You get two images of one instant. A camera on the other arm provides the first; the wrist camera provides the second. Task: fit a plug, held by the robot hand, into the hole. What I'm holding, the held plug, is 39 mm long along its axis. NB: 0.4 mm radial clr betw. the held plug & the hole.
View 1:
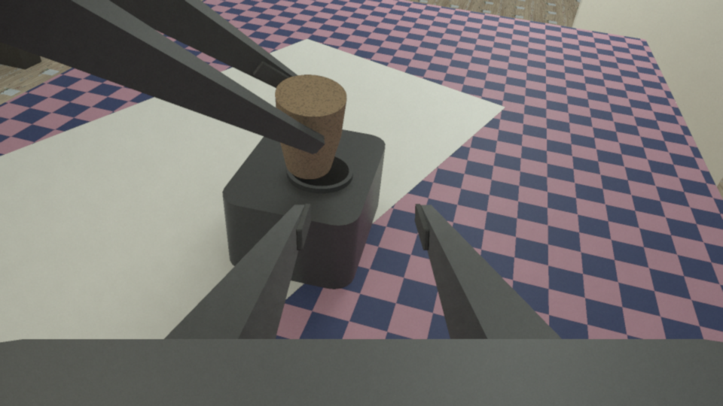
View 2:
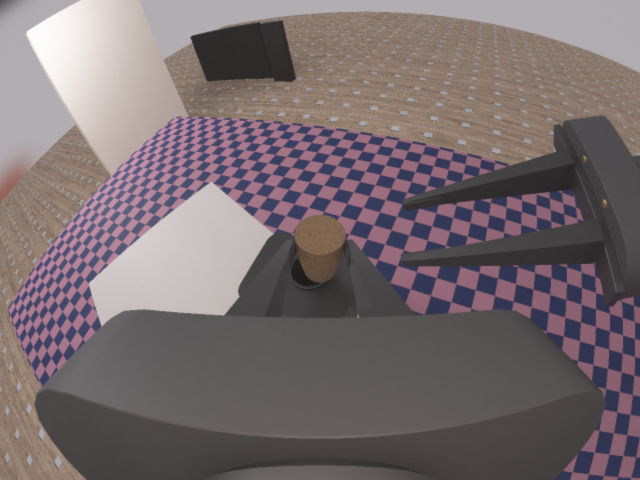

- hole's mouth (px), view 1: [320, 169]
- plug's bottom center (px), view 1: [308, 163]
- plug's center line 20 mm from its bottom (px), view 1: [309, 130]
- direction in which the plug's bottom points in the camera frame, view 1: [-0.10, 0.68, 0.72]
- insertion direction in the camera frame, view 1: [-0.08, 0.79, 0.61]
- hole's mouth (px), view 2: [310, 269]
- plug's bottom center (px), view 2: [320, 268]
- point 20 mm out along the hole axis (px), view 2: [304, 253]
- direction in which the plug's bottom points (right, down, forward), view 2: [0.00, 0.61, 0.79]
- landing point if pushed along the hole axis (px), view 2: [322, 276]
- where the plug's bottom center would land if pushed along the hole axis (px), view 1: [308, 180]
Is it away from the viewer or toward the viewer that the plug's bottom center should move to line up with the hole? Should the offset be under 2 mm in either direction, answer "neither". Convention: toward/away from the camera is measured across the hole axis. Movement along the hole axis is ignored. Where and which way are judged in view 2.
away
